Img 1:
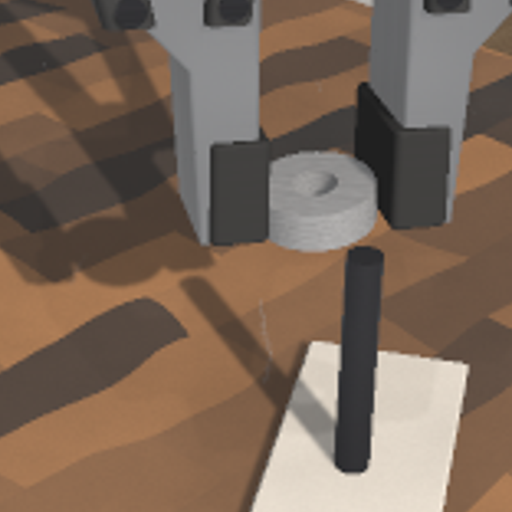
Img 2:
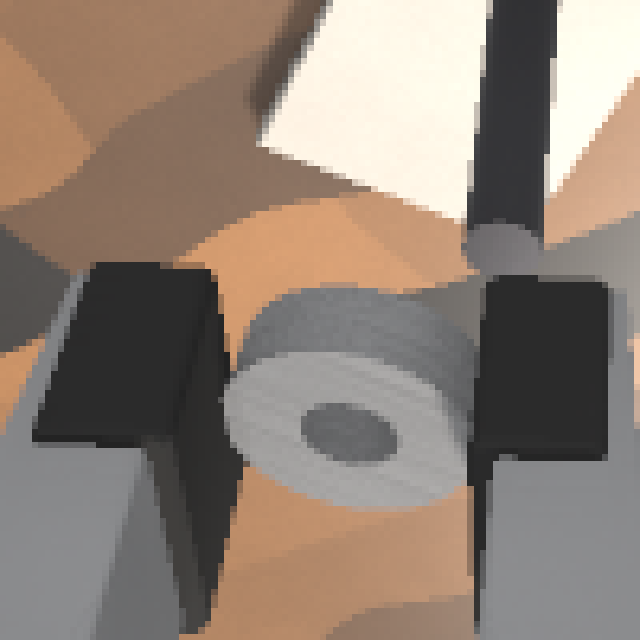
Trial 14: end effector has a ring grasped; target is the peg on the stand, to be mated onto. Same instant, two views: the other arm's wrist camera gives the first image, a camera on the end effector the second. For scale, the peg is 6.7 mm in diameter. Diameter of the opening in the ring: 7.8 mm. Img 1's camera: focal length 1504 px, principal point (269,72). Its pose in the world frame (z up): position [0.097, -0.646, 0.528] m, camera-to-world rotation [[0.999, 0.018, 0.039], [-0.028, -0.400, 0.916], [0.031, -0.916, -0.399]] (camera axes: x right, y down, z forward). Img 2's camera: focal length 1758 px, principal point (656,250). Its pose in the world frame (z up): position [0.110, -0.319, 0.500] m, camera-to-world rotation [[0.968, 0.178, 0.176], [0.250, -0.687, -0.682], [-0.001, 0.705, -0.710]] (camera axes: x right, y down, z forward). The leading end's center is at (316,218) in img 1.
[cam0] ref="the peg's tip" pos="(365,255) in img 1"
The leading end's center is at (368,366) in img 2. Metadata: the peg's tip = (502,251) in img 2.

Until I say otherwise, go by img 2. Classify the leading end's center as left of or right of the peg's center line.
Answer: left
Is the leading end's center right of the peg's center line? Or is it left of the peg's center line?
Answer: left
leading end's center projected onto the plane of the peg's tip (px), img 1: (313,271)
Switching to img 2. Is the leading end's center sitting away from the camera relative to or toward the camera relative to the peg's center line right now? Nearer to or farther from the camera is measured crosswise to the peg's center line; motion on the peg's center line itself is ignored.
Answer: away
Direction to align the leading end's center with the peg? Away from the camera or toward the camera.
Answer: toward
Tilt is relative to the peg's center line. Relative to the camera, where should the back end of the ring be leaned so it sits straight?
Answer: Toward the camera
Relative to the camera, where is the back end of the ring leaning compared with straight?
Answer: Away from the camera
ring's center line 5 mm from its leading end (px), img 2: (354,415)
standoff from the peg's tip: 10.2 mm
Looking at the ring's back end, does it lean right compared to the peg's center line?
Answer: no
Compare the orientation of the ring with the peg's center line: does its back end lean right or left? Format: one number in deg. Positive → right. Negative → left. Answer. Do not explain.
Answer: -6
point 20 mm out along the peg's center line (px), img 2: (485,438)
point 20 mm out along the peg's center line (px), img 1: (371,151)
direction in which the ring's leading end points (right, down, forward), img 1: [0.06, 0.89, 0.46]
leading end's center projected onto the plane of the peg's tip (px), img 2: (382,275)
